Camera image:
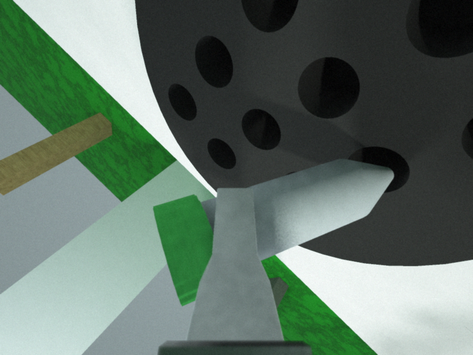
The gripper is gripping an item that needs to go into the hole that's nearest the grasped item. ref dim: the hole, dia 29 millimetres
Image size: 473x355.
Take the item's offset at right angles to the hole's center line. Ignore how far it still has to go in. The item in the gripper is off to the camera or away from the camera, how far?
To the camera, 3.7 mm.

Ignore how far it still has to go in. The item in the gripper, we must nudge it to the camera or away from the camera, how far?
Away from the camera, 3.7 mm.

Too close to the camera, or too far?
Too close.

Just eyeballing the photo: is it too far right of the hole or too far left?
It's too far right.

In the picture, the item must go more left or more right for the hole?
More left

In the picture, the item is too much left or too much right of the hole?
Too much right

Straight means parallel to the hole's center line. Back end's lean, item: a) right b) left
b

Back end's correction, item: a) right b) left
a

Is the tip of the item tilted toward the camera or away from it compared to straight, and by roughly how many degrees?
Away from the camera, 6°

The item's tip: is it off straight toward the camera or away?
Away, by 6°.

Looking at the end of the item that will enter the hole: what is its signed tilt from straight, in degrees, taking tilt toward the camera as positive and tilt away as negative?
-6°
